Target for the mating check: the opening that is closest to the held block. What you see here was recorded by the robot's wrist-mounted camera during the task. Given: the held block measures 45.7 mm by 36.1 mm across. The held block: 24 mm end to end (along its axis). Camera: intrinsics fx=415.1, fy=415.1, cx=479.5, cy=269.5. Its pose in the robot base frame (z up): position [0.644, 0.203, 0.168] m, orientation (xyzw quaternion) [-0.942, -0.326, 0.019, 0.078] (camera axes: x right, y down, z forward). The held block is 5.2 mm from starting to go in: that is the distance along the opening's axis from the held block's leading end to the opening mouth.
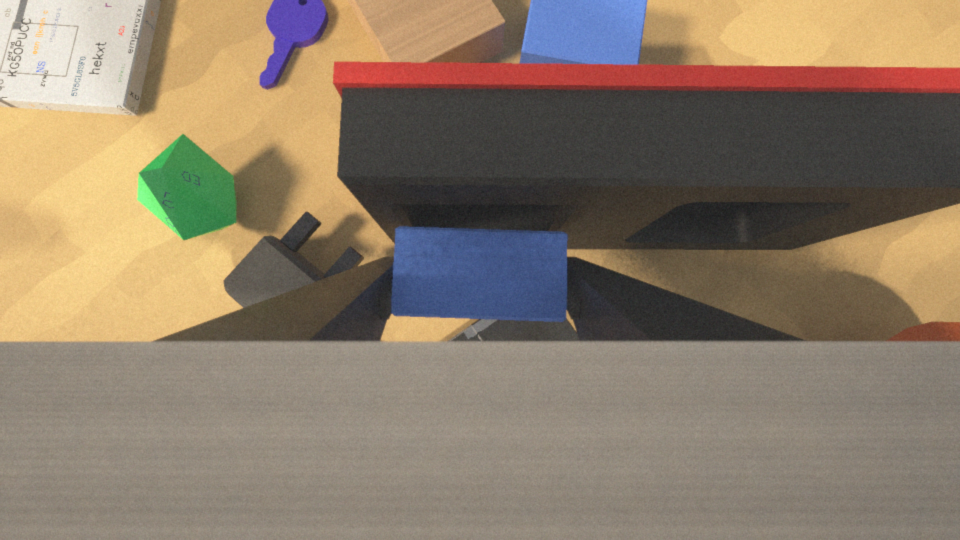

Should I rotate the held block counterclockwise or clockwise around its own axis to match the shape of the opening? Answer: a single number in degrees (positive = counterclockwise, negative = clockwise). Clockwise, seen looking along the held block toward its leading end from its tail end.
-1

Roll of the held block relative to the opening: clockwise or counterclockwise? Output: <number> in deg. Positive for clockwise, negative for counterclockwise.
-1

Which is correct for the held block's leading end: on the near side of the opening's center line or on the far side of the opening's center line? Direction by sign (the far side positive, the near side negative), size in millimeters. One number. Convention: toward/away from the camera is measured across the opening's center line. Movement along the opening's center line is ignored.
-0.5

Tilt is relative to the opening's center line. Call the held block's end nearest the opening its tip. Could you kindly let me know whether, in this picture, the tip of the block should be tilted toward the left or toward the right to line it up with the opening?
The tip should be tilted toward the left.

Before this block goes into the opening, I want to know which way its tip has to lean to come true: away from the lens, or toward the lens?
Away from the lens

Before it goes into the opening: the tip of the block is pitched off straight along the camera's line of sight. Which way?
Toward the lens

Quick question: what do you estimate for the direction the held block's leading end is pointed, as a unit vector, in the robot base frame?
[-0.59, 0.81, 0.04]

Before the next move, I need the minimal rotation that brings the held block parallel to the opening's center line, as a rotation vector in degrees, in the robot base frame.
[-2, -2, 2]

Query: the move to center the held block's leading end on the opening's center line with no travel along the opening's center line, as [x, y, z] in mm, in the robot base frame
[0.2, 0.2, -0.5]
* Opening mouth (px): [482, 225]
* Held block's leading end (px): [481, 241]
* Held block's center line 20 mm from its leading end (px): [479, 305]
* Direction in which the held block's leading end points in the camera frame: [0.03, -0.99, 0.12]
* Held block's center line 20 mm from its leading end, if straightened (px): [481, 305]
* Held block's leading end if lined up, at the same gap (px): [482, 241]
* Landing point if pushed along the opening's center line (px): [481, 224]
